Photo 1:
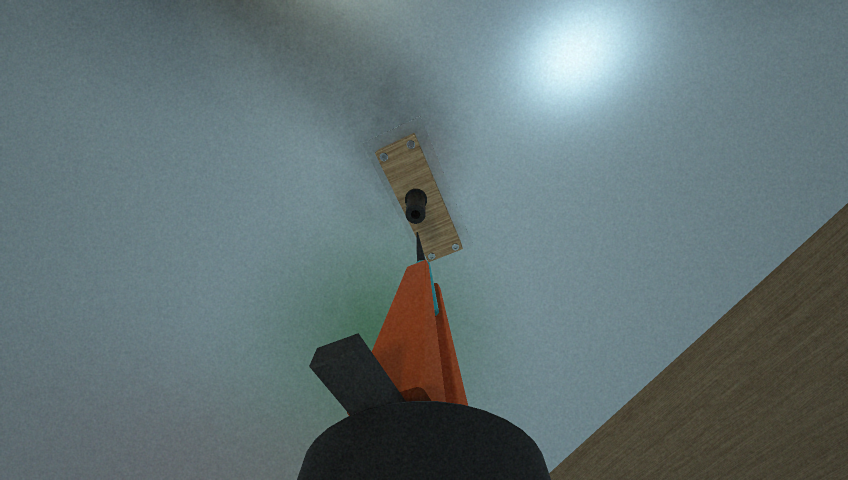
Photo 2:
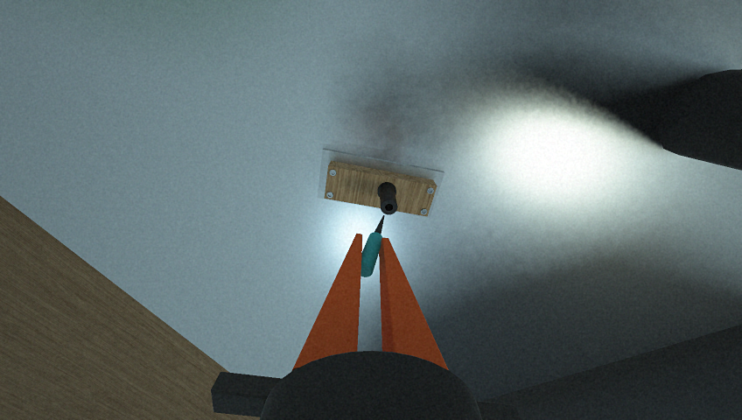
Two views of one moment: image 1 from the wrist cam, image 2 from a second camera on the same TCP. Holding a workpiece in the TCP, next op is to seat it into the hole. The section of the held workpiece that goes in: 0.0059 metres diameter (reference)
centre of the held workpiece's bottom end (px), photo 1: x=417, y=232
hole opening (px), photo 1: x=415, y=214
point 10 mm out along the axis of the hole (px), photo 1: x=415, y=219
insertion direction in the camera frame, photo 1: [-0.02, -0.42, 0.91]
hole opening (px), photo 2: x=389, y=207
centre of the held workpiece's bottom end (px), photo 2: x=383, y=215
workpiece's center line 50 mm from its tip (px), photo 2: x=371, y=250
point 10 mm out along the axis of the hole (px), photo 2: x=389, y=212
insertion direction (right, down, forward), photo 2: [0.00, -0.44, 0.90]
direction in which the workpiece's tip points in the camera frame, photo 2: [0.20, -0.40, 0.90]
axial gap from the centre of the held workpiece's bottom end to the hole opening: 20.2 mm
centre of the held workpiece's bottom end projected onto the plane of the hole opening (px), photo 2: x=382, y=205
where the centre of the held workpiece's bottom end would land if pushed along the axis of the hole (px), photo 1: x=417, y=221

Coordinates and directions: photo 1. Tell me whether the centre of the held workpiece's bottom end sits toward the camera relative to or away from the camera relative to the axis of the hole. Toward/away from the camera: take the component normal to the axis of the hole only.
away

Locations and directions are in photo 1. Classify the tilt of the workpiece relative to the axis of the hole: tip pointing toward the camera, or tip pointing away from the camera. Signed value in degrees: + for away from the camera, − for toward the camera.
-10

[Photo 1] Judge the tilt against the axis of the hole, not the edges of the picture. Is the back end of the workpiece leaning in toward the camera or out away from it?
away

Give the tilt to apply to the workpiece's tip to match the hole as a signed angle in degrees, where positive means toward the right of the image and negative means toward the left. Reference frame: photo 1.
+5°

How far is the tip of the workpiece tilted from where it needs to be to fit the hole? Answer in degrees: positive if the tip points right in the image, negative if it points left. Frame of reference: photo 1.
-5°

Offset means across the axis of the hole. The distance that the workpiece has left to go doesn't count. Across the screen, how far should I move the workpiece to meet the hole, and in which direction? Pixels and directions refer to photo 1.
1.4 mm to the left

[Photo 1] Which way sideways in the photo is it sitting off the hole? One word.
right
